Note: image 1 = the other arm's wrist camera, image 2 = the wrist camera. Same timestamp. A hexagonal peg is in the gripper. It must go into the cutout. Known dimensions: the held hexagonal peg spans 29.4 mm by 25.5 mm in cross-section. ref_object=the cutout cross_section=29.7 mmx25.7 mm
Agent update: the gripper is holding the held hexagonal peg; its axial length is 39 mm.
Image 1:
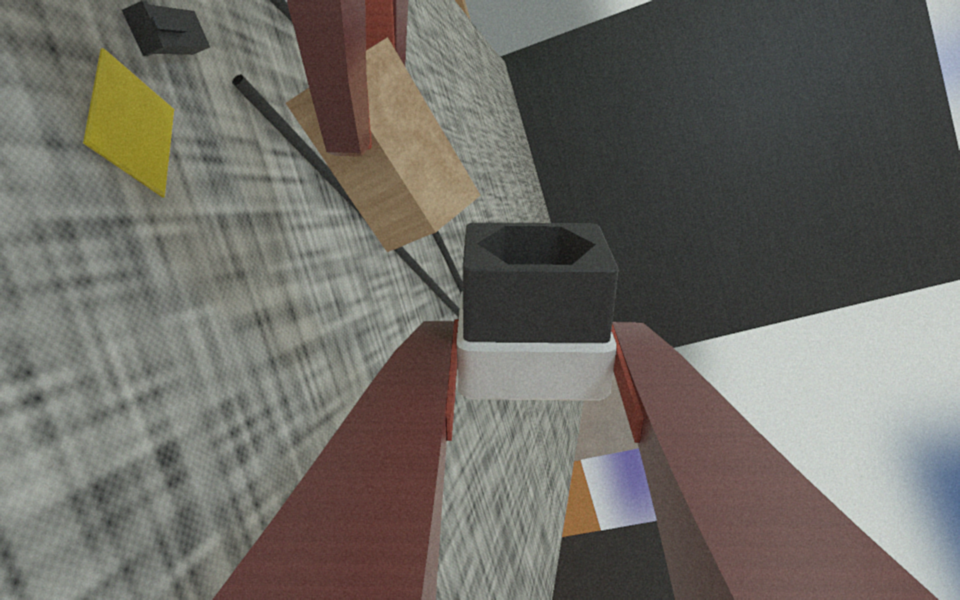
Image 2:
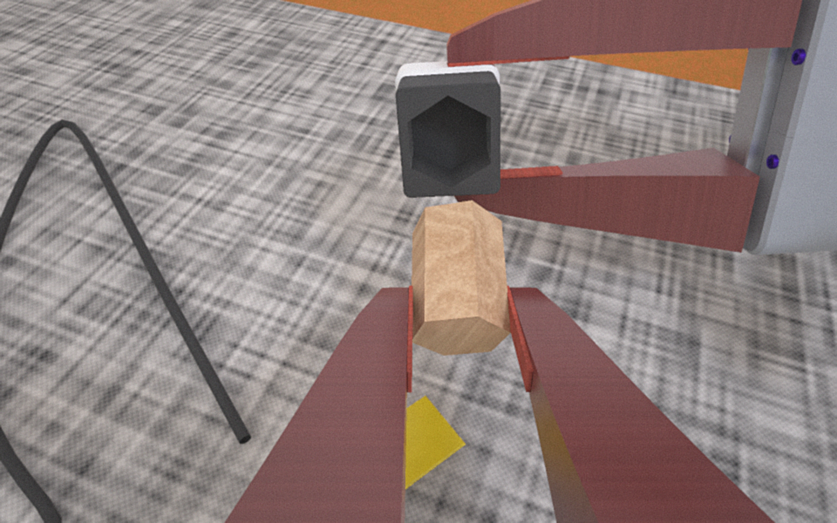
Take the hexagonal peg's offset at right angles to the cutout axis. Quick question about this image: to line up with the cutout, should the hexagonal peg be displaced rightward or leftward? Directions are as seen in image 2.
It should be displaced leftward.
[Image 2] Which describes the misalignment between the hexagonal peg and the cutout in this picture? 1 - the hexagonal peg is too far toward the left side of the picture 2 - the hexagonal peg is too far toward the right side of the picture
2
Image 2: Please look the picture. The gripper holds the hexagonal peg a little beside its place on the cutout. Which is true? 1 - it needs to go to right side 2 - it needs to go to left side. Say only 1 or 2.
2
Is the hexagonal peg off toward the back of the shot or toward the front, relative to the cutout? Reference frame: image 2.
Toward the back
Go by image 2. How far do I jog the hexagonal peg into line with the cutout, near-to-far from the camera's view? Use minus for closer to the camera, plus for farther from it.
-25.8 mm
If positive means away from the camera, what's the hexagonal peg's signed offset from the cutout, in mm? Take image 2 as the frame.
+25.8 mm
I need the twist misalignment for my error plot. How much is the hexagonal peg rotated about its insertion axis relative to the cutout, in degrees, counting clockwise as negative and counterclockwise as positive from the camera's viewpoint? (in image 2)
-20°
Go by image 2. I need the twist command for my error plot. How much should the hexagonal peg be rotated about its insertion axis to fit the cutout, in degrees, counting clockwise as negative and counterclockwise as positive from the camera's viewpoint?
20°
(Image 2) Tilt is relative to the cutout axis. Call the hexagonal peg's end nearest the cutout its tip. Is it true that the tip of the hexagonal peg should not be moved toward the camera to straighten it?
Yes
